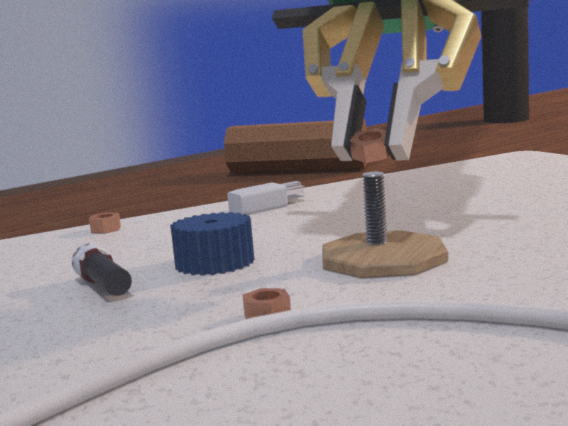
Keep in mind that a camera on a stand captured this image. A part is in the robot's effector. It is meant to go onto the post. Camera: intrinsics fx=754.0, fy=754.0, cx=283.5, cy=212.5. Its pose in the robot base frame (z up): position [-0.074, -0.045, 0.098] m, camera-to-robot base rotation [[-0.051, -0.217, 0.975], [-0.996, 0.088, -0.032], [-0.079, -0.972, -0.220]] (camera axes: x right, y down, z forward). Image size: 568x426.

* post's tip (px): [373, 173]
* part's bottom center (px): [372, 154]
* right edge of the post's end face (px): [383, 172]
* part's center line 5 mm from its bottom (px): [371, 143]
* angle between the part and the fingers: 54°
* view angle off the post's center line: 80°
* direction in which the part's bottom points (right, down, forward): [0.19, 0.86, 0.46]
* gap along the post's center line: 9.1 mm
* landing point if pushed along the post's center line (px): [373, 174]
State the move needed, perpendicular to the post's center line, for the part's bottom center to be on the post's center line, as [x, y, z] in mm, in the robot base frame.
[2.7, -0.2, 0.0]
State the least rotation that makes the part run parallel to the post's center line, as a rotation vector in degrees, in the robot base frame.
[7, 15, 0]
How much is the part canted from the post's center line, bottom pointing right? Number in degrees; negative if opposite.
+5
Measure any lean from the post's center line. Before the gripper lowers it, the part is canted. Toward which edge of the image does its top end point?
Left
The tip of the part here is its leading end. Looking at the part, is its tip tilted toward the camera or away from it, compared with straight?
away
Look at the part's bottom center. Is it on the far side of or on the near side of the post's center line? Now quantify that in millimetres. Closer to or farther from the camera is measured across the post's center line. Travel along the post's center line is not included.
Unclear from this view: probably between 8.0 mm to the near side and 3.0 mm to the far side. A closer look or another angle would help.
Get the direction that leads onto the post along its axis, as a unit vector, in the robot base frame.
[0.00, 0.00, -1.00]
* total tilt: 17°
